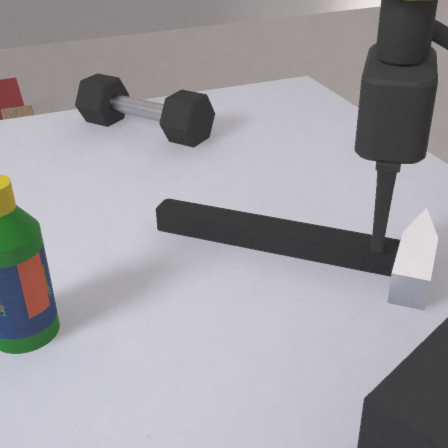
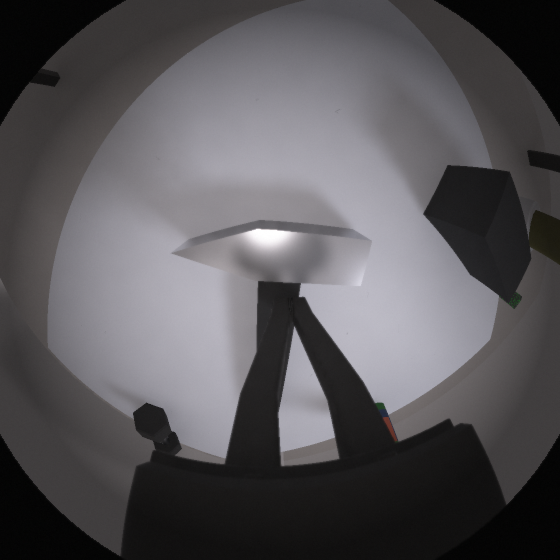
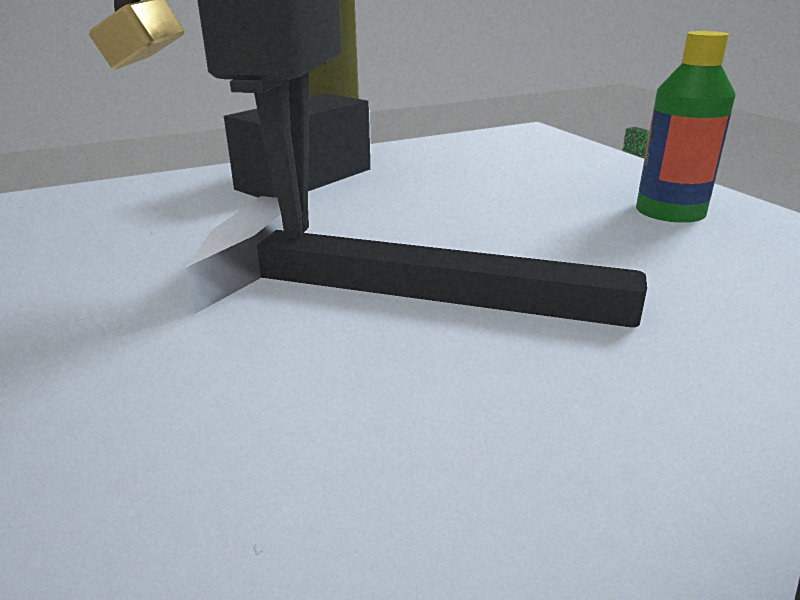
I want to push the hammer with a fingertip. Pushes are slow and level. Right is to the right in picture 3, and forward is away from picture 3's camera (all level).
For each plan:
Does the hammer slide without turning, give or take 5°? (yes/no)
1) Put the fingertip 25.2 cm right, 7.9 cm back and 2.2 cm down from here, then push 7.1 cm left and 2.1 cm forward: yes
